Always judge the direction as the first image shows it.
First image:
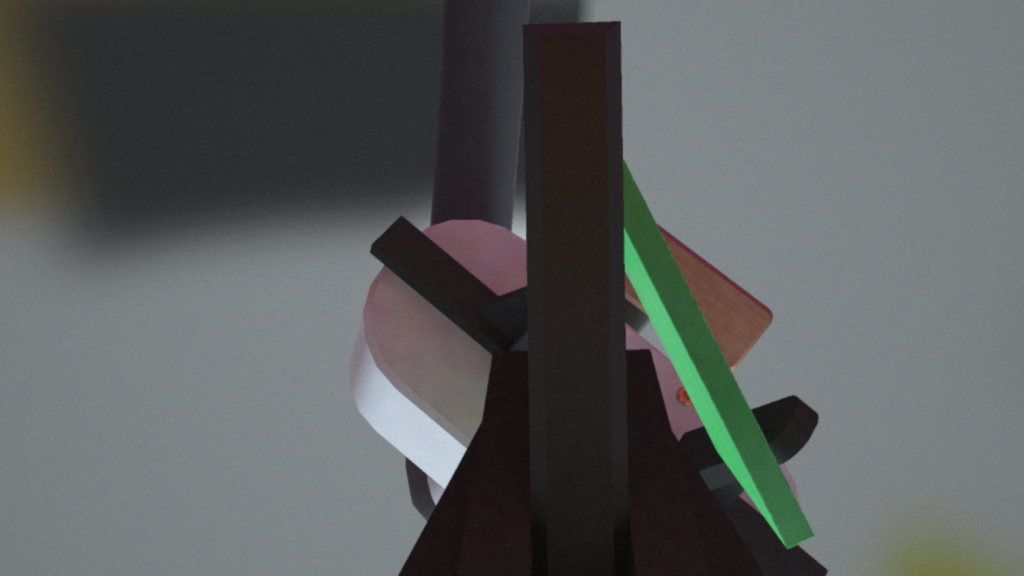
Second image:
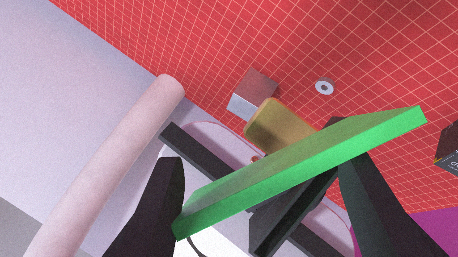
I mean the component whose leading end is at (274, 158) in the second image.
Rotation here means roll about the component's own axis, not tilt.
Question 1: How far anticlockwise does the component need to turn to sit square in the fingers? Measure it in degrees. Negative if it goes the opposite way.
23
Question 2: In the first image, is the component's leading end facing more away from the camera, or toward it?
Toward
